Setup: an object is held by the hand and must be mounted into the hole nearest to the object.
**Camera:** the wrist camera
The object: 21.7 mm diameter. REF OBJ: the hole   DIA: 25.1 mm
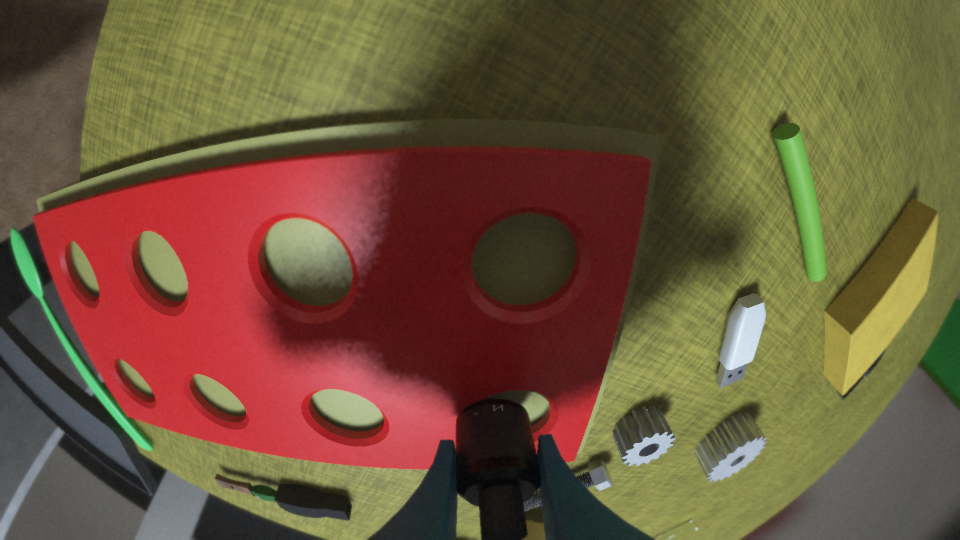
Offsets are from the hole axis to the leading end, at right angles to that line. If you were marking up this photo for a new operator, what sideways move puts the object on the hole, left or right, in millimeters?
Right, 5.8 mm
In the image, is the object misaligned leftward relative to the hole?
Yes
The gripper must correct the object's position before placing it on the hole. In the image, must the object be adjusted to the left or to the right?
To the right
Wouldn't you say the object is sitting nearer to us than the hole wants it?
Yes
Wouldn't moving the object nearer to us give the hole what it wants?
No
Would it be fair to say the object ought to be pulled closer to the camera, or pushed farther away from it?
pushed
